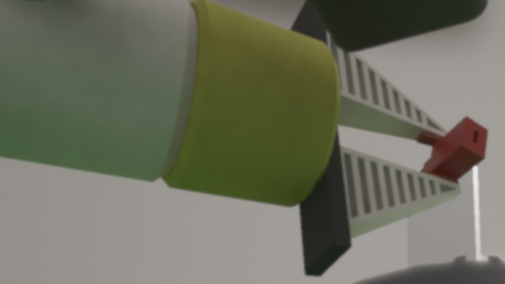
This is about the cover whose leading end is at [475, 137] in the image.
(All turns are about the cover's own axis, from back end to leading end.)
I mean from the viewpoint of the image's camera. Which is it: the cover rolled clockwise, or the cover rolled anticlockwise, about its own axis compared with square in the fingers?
Clockwise
